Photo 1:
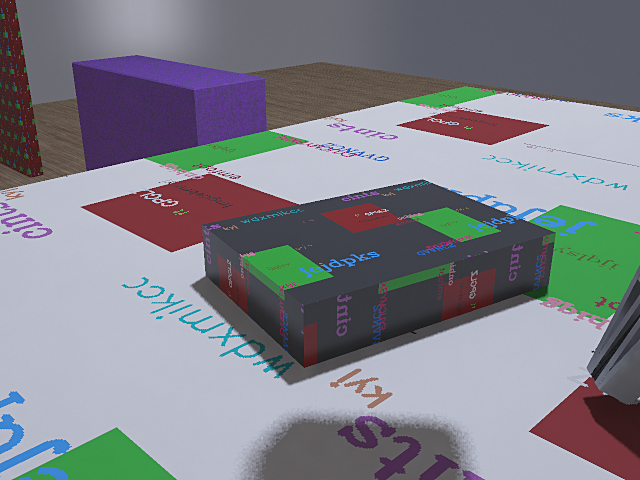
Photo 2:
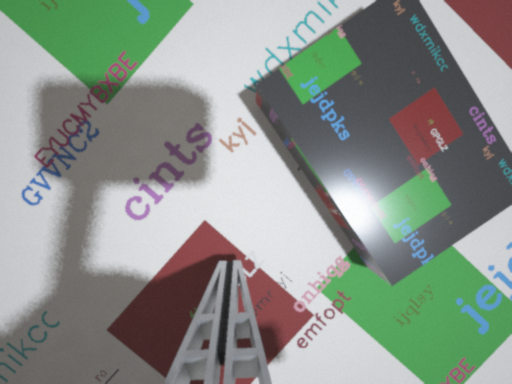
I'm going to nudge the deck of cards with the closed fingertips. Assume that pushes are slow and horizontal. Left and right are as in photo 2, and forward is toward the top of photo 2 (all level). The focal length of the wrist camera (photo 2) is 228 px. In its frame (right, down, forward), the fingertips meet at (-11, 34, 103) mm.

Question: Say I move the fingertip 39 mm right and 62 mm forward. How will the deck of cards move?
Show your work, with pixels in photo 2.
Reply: The push goes from (230, 267) to (318, 128).
In photo 2, it goes mostly up.
The center of mass is at (384, 142). Projected to the push's height, it's at (378, 144).
The push's line passes left of the center of mass.
Pushing up, left of the center of mass, turns it clockwise.
Answer: It slides, and turns clockwise by about 20° (seen from above).

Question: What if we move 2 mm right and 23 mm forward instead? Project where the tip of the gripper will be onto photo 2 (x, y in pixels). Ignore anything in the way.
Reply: (234, 216)
